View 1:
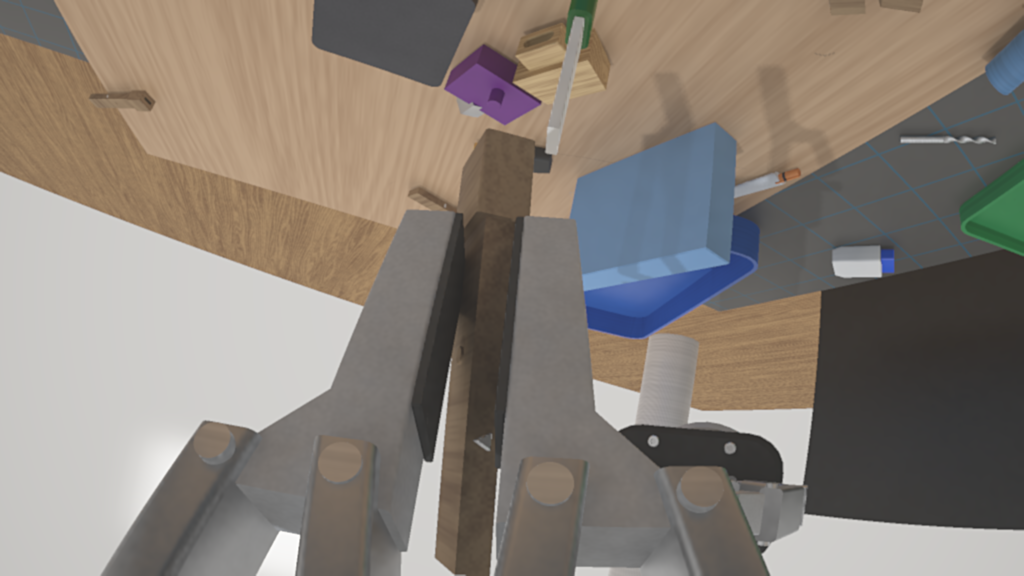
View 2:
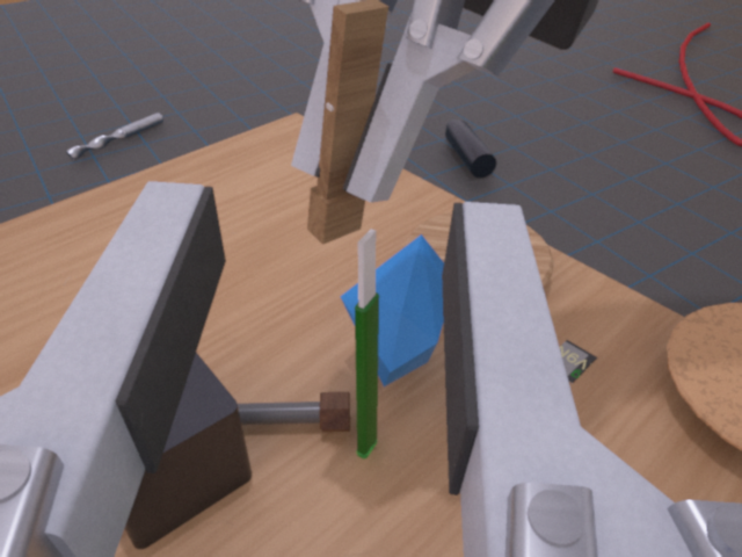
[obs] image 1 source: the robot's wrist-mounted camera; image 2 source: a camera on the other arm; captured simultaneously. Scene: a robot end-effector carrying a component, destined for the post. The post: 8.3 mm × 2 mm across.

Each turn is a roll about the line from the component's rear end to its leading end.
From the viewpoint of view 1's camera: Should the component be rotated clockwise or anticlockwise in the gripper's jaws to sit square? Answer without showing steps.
Anticlockwise
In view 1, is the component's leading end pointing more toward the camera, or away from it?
Away
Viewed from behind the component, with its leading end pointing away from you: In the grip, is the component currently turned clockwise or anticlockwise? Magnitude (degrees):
Clockwise, 21°
